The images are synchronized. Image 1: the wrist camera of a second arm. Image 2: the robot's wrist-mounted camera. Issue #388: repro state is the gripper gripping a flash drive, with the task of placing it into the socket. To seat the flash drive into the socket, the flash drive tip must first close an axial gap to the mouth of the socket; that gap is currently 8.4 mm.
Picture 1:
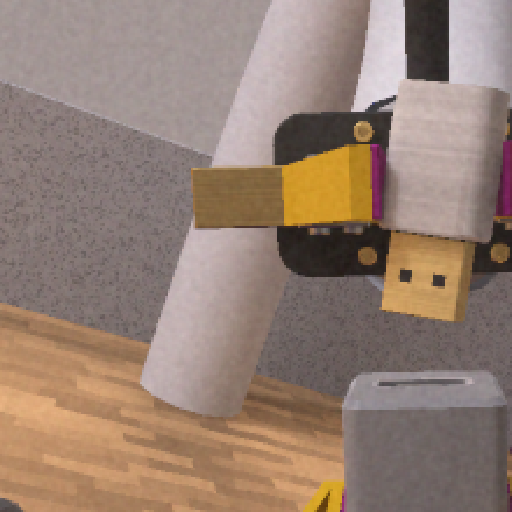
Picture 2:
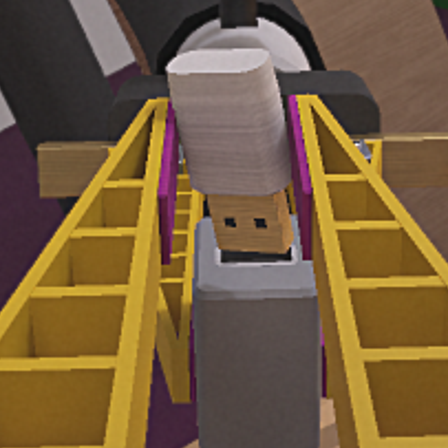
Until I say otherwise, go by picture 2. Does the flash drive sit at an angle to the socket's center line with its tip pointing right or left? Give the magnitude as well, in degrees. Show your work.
Tip at (256, 244)
30 mm back along its center line: (221, 79)
If it were straight, that would be at (253, 74)
The difference has a component of 31.7 px left
At about 6.55 px/mm, that's 31.7 / 6.55 = 4.8 mm
Its rear end leans asin(4.8 / 30) = 9° that way, so its tip points right
Final answer: right, 9°
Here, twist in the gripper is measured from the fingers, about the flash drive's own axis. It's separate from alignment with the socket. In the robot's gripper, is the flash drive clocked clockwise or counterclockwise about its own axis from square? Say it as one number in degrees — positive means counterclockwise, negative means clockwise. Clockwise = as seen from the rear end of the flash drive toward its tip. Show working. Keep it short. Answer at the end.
Across its tip, its midline runs from (222, 242) to (290, 246)
Square in the fingers, that would run from (220, 250) to (292, 238)
So it's rolled about 22° clockwise
Final answer: -22
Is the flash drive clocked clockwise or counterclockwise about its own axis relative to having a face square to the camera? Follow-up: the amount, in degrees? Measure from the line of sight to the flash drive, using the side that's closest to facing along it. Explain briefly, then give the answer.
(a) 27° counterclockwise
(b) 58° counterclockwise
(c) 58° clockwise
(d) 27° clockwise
Across its tip, its midline runs from (222, 242) to (290, 246)
Square to the camera, that would run from (220, 252) to (292, 236)
So it's rolled about 27° clockwise
Final answer: d
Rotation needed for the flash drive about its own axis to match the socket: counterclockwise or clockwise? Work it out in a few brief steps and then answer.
Across its tip, its midline runs from (222, 242) to (290, 246)
Matched to the socket, that would run from (220, 250) to (292, 238)
So it's rolled about 22° clockwise
Final answer: counterclockwise
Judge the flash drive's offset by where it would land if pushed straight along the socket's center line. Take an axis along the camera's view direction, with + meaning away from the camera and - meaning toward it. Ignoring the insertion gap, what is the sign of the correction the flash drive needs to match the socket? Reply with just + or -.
+
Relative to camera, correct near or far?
Far
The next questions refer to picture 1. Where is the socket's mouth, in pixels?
(422, 382)
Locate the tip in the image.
(422, 316)
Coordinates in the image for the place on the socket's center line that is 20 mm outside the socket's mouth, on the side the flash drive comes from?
(419, 239)
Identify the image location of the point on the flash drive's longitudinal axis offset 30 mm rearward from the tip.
(451, 110)
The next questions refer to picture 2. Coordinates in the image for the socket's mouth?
(256, 255)
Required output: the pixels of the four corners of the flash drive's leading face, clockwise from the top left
(227, 235), (295, 238), (286, 254), (217, 250)
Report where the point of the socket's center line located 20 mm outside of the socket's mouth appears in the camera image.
(254, 152)
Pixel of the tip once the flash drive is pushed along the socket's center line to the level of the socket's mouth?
(257, 288)
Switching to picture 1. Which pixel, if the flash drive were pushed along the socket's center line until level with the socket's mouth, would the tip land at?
(423, 372)
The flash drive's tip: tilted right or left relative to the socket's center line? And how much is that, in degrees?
left, 9°
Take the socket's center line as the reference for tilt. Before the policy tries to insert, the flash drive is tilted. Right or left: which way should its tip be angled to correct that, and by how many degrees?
Right, 9 degrees
